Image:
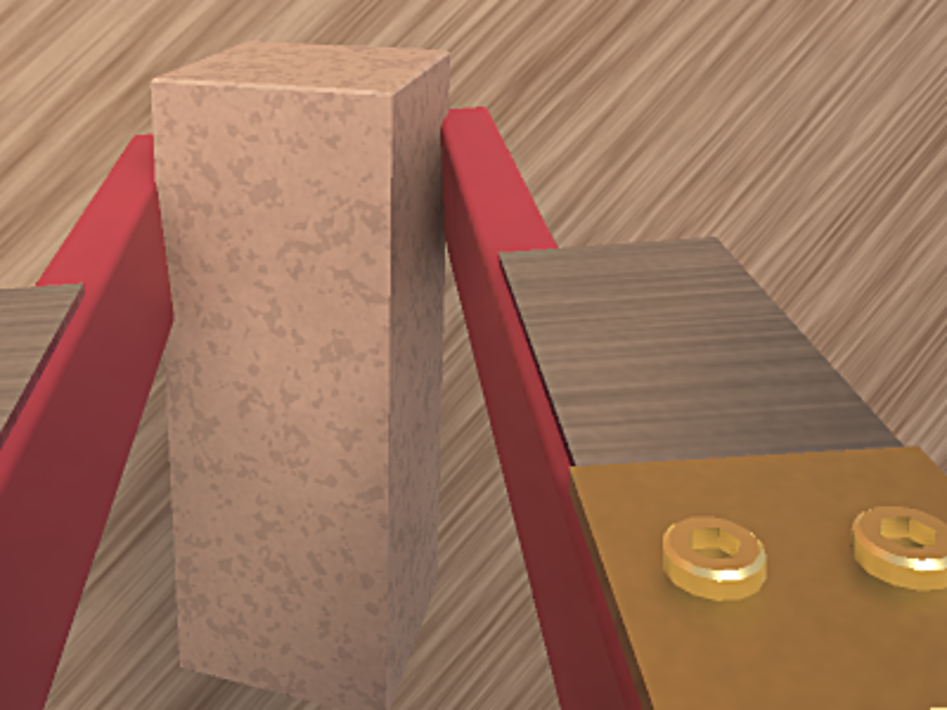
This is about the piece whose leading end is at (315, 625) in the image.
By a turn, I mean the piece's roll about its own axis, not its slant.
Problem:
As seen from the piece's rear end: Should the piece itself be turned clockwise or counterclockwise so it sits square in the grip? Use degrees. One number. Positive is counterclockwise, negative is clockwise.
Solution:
18
